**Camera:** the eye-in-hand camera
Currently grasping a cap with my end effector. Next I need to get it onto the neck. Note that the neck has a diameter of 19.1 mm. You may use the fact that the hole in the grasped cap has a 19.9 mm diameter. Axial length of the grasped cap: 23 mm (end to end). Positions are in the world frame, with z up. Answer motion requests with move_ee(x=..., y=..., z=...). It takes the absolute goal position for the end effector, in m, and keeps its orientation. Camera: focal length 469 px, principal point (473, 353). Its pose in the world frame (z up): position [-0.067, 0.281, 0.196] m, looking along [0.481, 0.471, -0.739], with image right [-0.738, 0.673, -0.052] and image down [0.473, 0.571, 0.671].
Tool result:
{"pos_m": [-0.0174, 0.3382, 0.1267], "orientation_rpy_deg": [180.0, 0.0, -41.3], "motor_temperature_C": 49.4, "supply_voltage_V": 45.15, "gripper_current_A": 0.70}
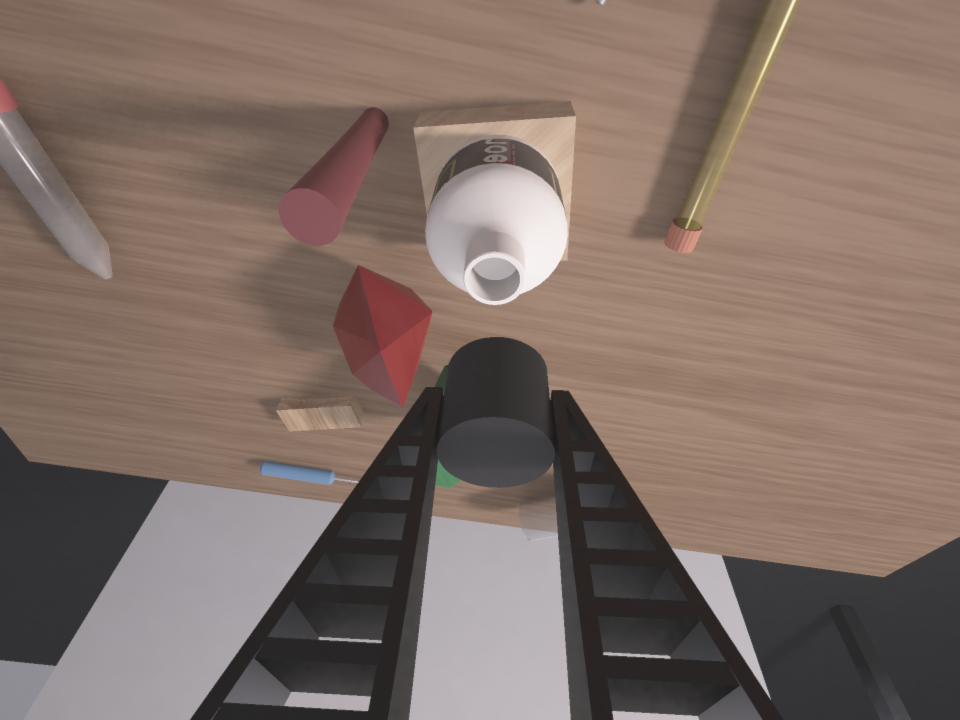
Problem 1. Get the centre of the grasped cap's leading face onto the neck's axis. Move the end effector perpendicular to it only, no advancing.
move_ee(x=-0.0152, y=0.3386, z=0.1267)
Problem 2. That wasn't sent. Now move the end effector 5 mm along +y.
move_ee(x=-0.0174, y=0.3432, z=0.1267)
